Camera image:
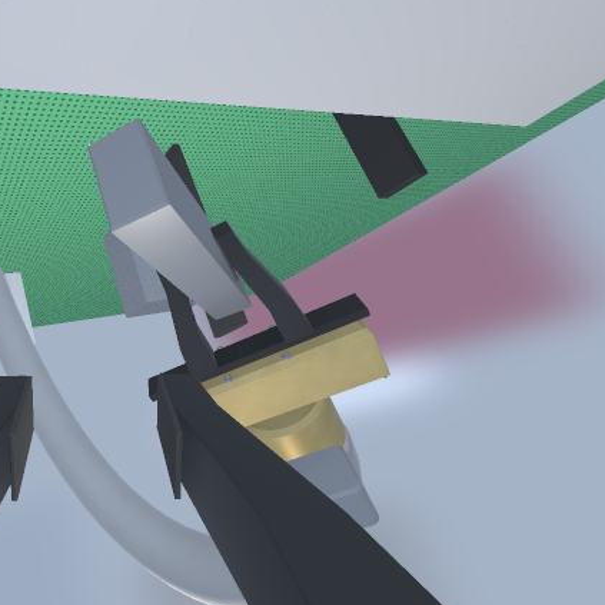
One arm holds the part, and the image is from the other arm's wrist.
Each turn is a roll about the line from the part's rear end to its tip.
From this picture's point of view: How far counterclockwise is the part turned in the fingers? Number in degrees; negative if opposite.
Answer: -4
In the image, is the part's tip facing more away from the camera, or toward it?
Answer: toward
